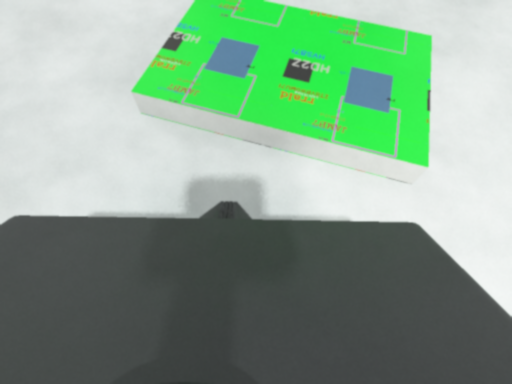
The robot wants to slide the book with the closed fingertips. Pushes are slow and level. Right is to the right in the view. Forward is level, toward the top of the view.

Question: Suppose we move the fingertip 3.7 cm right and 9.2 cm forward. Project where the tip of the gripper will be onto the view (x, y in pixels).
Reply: (286, 90)

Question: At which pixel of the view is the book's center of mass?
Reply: (293, 72)

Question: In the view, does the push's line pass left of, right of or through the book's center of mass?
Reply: Through it

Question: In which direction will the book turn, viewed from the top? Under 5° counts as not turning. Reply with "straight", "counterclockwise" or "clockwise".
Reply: straight

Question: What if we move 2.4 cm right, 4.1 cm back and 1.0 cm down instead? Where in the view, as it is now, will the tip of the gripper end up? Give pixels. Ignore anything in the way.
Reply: (271, 284)

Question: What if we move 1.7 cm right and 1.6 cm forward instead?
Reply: (259, 181)

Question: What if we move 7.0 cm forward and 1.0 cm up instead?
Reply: (232, 101)

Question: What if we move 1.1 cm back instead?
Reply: (228, 223)

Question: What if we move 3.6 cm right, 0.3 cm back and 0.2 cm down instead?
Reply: (291, 213)
